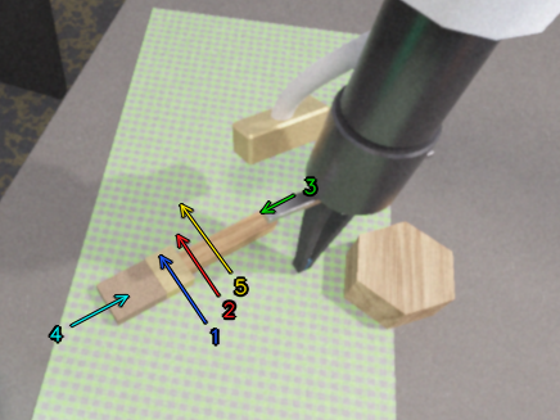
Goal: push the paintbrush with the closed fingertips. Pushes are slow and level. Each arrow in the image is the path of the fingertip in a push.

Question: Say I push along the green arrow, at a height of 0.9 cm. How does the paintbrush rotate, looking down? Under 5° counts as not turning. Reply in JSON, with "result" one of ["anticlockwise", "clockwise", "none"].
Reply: {"result": "none"}
